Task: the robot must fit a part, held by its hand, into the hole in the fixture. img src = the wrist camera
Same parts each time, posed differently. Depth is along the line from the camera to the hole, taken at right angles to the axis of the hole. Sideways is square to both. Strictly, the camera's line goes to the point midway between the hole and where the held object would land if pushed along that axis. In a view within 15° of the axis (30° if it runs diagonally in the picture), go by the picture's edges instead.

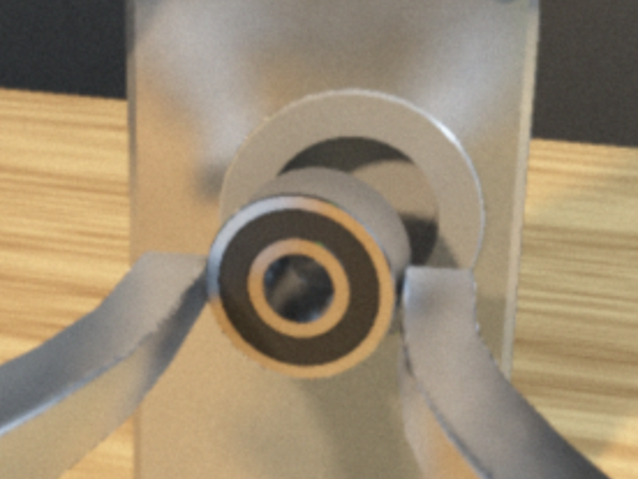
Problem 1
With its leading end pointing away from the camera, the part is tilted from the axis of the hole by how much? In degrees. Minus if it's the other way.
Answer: 0

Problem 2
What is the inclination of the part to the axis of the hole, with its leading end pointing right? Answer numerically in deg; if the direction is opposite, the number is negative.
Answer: 11

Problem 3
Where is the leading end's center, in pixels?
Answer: (321,255)

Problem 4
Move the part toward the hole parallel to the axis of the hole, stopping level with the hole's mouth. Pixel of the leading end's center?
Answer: (325,227)

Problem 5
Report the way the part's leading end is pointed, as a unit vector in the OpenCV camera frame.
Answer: [0.17, -0.21, 0.96]

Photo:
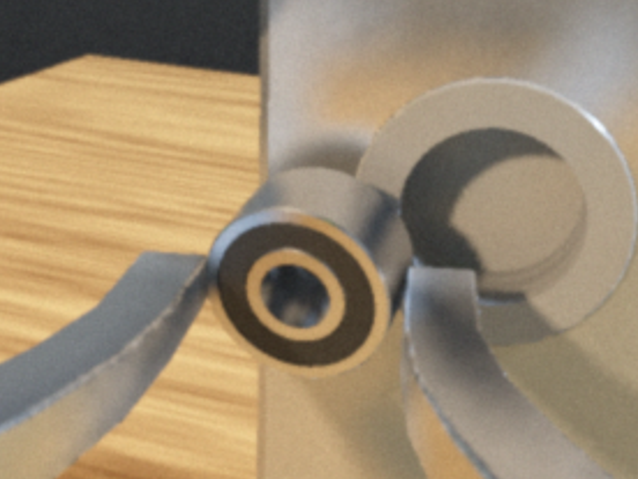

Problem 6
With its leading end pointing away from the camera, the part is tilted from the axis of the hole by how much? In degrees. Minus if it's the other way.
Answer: -9

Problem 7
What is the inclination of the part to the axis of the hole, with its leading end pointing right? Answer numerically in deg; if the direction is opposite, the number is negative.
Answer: 6

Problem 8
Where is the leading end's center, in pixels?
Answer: (324,250)

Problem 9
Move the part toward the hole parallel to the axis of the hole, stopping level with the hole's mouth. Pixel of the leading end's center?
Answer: (329,240)

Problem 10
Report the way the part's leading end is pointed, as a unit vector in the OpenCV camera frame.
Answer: [0.25, -0.37, 0.90]

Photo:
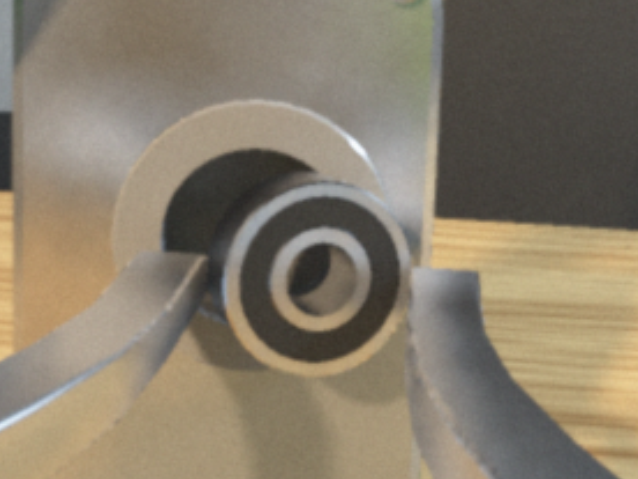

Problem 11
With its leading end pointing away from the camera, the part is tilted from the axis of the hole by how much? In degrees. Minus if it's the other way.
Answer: 5

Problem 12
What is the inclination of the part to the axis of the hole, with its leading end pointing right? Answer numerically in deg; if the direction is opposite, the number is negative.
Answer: -14

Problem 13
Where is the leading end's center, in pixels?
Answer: (297,262)

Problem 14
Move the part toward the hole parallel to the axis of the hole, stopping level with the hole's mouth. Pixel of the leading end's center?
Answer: (297,253)

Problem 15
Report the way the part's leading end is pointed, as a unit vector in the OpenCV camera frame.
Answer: [-0.36, -0.04, 0.93]

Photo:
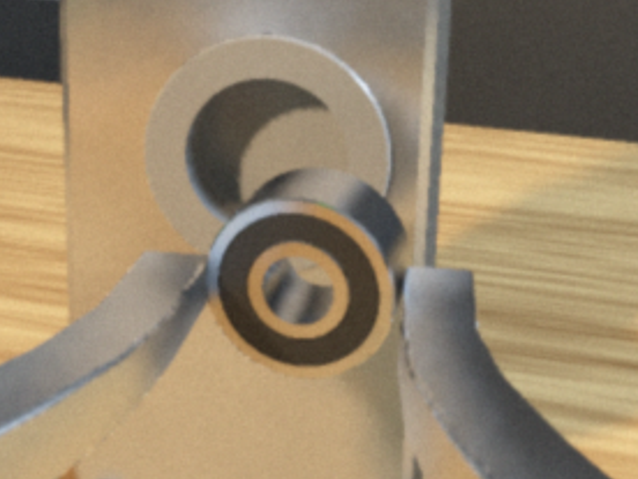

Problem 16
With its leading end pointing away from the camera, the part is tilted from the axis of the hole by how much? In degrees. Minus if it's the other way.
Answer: -5

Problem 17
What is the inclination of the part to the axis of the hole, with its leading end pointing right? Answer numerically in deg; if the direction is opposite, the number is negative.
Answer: 6

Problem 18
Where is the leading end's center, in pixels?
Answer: (321,253)

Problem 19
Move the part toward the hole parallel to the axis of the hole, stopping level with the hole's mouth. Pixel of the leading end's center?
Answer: (337,201)

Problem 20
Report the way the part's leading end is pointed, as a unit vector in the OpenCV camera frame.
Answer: [0.17, -0.26, 0.95]

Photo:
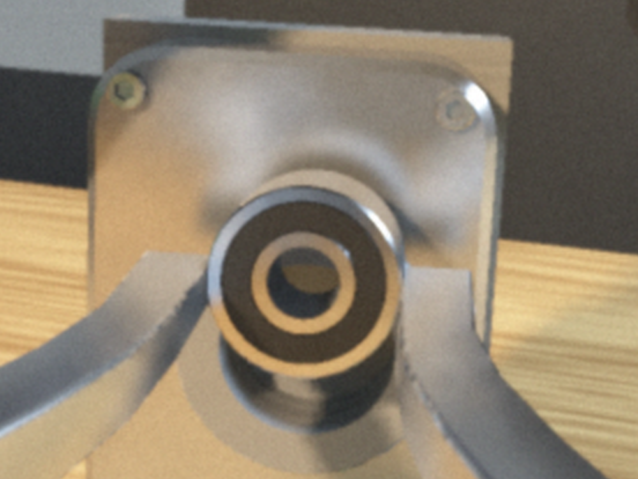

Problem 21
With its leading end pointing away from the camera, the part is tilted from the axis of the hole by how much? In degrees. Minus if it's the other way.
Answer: 3

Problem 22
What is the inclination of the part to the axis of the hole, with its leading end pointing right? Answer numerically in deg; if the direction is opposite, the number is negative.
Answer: 1

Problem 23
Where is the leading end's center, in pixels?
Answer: (314,259)

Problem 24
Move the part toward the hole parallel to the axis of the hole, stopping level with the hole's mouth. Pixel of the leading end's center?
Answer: (319,247)

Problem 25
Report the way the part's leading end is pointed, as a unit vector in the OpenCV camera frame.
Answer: [0.03, -0.10, 0.99]

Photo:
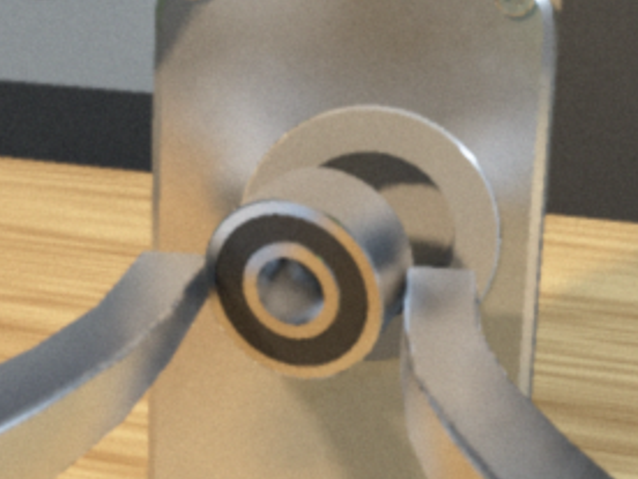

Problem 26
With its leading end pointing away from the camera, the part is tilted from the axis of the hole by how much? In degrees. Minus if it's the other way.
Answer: -13

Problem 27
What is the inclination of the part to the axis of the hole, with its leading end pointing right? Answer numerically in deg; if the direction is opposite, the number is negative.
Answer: 13

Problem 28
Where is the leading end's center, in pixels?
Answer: (325,253)

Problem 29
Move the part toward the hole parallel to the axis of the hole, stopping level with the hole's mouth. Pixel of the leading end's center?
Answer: (334,229)

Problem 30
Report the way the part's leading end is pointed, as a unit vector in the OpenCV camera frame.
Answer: [0.32, -0.28, 0.91]

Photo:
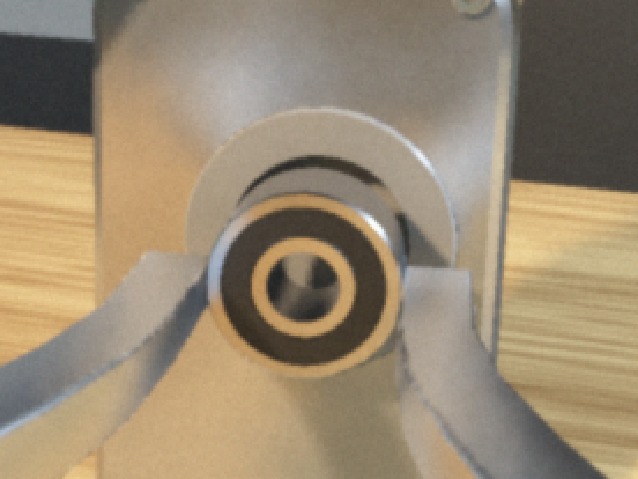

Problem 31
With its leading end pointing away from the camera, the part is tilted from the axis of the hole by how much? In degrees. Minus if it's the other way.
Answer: 0

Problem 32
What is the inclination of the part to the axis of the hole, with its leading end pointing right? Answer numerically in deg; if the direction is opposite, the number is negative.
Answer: 0

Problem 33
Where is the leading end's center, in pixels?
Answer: (314,256)

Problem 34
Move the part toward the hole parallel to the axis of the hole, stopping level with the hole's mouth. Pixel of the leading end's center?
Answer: (319,243)

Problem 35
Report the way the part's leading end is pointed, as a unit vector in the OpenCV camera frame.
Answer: [0.03, -0.19, 0.98]

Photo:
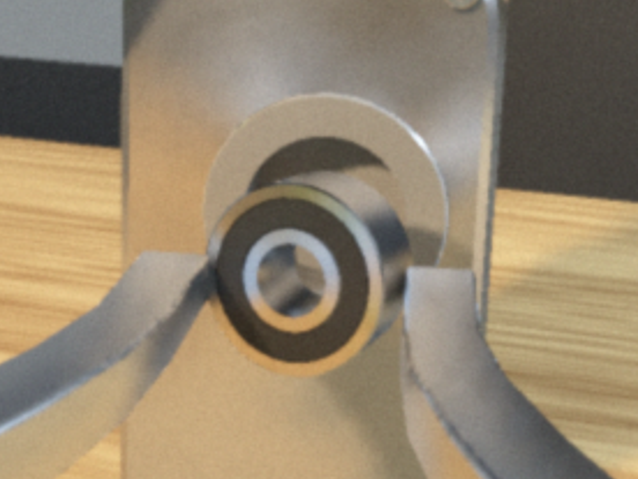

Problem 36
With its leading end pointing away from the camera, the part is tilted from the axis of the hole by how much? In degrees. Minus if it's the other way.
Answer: 0

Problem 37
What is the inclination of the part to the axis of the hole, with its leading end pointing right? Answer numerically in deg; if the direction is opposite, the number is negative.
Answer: 17

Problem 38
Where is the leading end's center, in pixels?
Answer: (325,261)

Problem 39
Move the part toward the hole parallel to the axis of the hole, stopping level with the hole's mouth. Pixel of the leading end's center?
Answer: (340,218)

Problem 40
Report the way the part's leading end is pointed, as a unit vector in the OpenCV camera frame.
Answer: [0.30, -0.05, 0.95]
